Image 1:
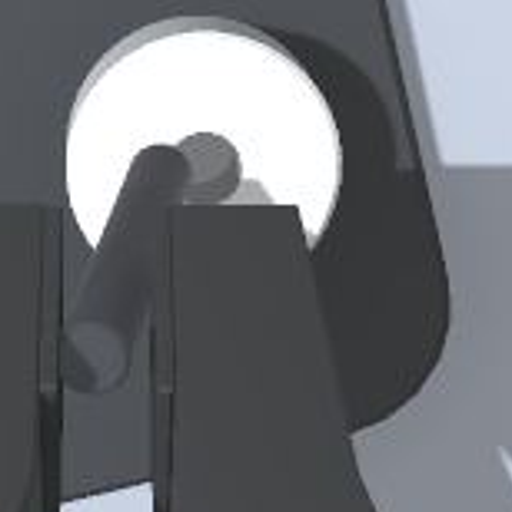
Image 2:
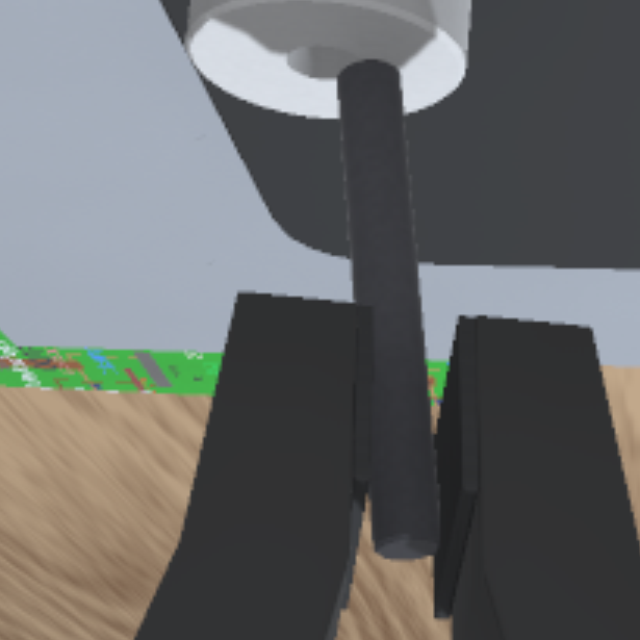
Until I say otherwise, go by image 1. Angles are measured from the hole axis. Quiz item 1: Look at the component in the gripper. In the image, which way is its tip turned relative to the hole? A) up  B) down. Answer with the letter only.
A

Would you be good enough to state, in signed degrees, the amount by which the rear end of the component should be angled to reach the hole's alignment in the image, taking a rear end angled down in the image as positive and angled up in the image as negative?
-8°

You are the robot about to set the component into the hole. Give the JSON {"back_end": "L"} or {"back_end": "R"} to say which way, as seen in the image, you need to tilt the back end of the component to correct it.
{"back_end": "R"}

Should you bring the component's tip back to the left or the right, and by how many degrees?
The left, 8°

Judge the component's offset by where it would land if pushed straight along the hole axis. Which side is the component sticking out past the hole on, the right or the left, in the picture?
left
